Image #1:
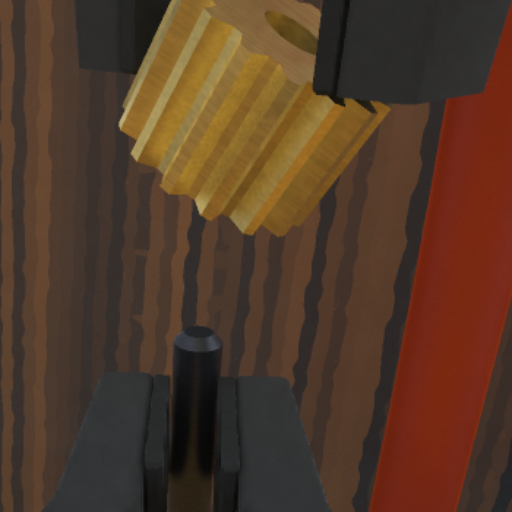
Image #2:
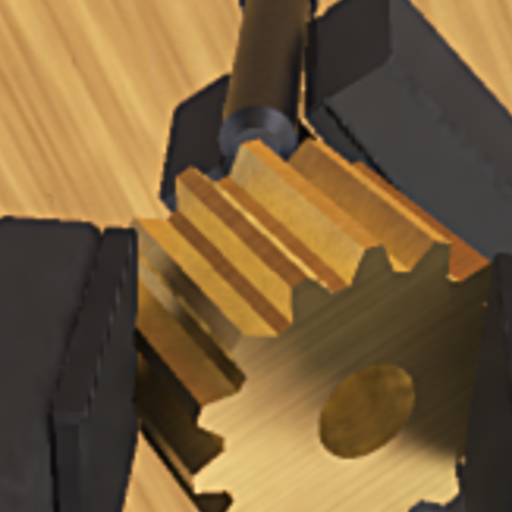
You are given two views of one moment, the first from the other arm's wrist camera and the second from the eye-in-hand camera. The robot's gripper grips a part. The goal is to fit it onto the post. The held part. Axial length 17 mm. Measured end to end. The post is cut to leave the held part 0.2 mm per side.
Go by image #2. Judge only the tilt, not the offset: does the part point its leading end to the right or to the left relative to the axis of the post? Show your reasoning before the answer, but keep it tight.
Leading end at (251, 294)
10 mm back along its center line: (315, 359)
If it were straight, that would be at (240, 371)
The difference has a component of 72.3 px to the right
At about 13.97 px/mm, that's 72.3 / 13.97 = 5.2 mm
Its back end leans asin(5.2 / 10) = 31° that way, so its leading end points to the left
=> Left

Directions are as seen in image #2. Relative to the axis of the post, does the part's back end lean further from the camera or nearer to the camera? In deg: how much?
Nearer, 6°
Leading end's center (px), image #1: (216, 161)
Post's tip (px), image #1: (198, 331)
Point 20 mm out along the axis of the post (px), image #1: (206, 189)
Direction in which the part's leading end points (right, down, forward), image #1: [-0.44, 0.58, 0.69]
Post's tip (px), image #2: (256, 148)
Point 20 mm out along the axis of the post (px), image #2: (239, 267)
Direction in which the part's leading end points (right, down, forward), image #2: [-0.45, -0.45, 0.77]
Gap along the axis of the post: 23.6 mm
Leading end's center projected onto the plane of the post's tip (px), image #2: (270, 149)
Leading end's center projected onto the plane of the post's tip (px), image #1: (205, 334)

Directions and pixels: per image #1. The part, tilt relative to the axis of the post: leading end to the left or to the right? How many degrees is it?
Left, 26°

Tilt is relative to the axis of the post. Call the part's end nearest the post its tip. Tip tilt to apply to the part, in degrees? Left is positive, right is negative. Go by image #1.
-26°
